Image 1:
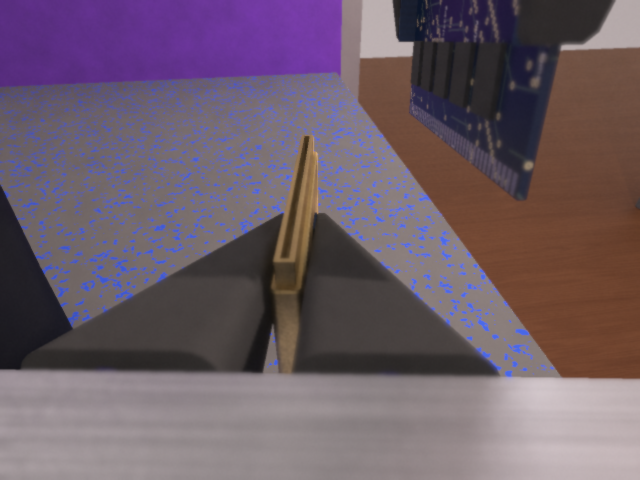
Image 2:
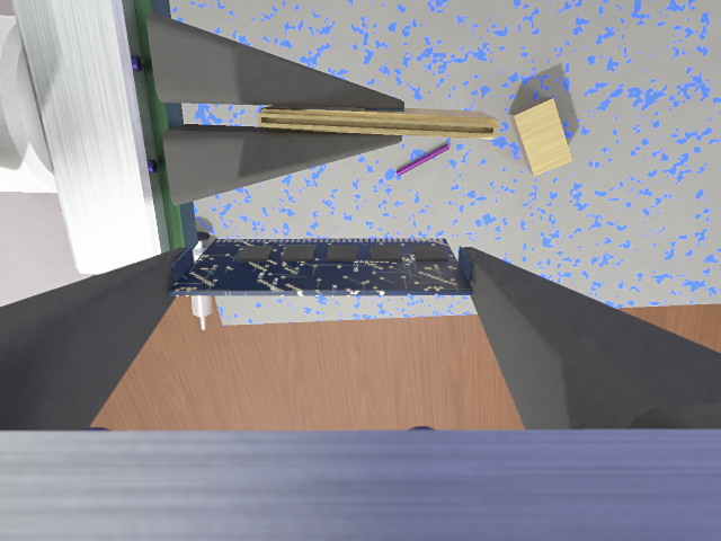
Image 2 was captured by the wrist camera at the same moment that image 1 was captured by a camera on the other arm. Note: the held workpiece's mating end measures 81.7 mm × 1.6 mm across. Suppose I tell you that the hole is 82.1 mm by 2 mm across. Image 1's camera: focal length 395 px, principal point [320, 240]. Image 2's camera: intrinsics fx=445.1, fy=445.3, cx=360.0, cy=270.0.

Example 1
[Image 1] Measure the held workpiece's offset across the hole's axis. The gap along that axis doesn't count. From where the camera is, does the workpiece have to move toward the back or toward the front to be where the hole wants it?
back

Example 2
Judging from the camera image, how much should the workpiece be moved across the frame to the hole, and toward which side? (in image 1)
39.3 mm toward the left

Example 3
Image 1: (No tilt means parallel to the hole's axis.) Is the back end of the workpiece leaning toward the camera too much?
No

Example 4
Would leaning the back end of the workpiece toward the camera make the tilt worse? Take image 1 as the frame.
No

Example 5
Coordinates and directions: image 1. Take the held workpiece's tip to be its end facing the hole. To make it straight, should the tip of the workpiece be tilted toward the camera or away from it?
The tip should be tilted 6° away from the camera.
